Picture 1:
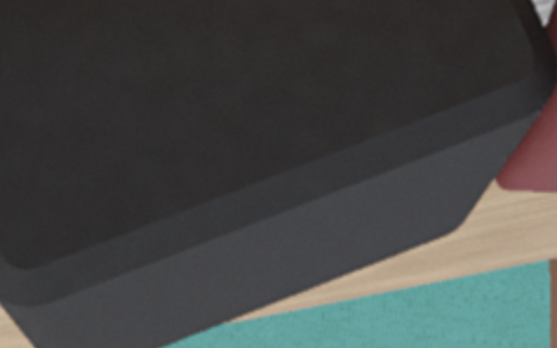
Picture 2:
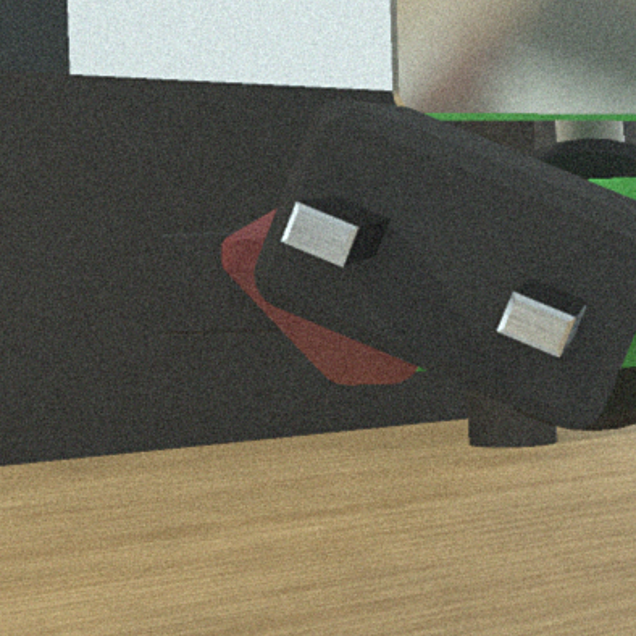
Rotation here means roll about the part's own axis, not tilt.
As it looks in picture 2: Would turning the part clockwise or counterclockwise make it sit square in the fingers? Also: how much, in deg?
24 degrees counterclockwise

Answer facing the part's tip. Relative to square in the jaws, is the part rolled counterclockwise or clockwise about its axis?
clockwise

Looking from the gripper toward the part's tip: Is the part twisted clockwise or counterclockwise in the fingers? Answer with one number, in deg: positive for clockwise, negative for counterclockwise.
-24
